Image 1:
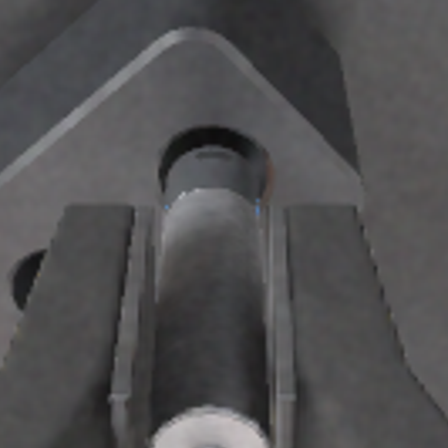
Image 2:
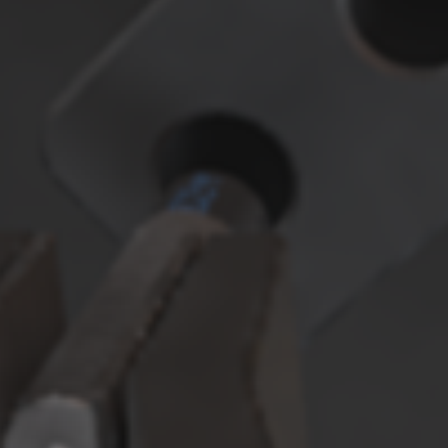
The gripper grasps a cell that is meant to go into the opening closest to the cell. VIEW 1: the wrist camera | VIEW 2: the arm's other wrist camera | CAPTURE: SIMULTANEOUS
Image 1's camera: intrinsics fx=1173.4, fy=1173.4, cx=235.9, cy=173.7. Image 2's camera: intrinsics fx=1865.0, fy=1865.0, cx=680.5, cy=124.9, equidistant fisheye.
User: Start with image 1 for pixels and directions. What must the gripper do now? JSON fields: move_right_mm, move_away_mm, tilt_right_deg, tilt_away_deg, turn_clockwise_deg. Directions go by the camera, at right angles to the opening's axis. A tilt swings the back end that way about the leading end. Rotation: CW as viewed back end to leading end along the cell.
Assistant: {"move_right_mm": 0.1, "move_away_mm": 2.1, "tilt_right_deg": -1, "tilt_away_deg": 0, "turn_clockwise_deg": 0}
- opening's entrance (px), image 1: (213, 178)
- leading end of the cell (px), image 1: (211, 184)
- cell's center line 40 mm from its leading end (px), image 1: (209, 424)
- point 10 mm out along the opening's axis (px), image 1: (211, 224)
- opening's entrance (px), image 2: (223, 182)
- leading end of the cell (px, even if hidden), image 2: (213, 223)
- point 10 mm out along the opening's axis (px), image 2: (197, 224)
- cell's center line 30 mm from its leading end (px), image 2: (120, 374)
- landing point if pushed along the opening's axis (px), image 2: (225, 203)
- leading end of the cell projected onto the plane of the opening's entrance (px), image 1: (212, 163)
